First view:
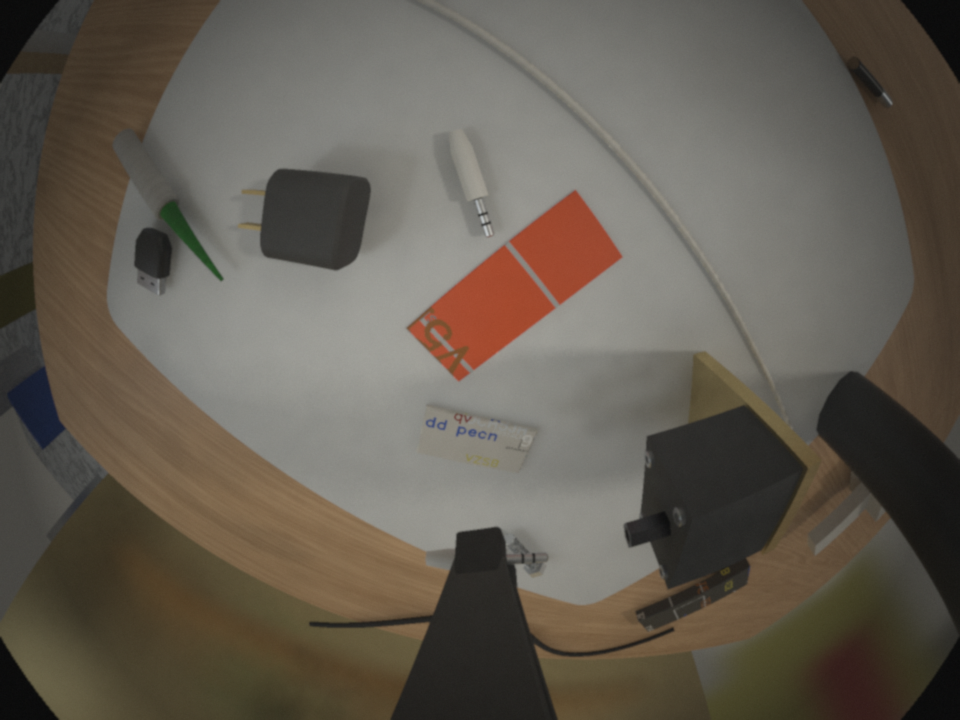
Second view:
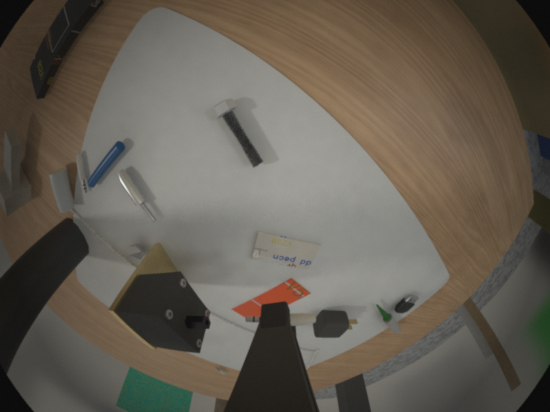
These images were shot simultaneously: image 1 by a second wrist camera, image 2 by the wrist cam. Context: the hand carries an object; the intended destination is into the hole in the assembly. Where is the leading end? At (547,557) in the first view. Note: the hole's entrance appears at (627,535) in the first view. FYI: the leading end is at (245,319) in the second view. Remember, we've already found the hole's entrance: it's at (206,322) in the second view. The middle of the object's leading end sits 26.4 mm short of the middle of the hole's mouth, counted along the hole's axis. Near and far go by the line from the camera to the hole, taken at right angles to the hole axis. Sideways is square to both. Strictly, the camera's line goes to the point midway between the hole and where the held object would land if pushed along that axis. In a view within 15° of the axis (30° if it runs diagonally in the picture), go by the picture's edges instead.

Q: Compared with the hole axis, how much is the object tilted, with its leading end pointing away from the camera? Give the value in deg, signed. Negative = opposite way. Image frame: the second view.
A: -11

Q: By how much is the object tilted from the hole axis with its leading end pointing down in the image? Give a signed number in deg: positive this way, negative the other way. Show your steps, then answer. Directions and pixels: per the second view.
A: Leading end at (245,319)
30 mm back along its center line: (299,319)
If it were straight, that would be at (298,312)
The difference has a component of 6.9 px down in the image
At about 1.74 px/mm, that's 6.9 / 1.74 = 4.0 mm
Its back end leans asin(4.0 / 30) = 8° that way, so its leading end points up in the image
Final answer: -8

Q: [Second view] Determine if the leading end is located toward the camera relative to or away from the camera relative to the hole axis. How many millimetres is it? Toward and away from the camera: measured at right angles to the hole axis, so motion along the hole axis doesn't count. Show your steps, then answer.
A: The second view: leading end at (245,319), hole at (206,322)
The first view: leading end at (547,557), hole at (627,535)
Let g be the gap along the axis, d the offset away from the second view's camera, and s the offset downward in the second view
s ≈ -1.2 mm
In the second view it looks 21.8 mm out along the axis: 0.86 g + 0.51 d = 21.8
In the first view it looks 1.1 mm across the axis (down is positive): -0.9 d + 0.43 s = 1.1
Solving: g = 26.4 mm, d = -1.8 mm
Final answer: toward, 1.8 mm
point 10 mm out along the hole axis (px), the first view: (597,543)
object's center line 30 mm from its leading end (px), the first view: (454,559)
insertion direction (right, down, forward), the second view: [-0.97, 0.22, 0.11]
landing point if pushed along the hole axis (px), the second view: (205,320)
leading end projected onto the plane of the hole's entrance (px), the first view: (626,538)

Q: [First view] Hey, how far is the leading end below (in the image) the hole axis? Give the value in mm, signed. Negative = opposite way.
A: 1.0

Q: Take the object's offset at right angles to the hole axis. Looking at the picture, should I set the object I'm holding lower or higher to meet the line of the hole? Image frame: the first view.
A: higher

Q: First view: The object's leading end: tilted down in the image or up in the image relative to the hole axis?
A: down

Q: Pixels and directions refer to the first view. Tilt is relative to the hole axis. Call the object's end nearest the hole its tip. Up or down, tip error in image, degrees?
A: Down 7°
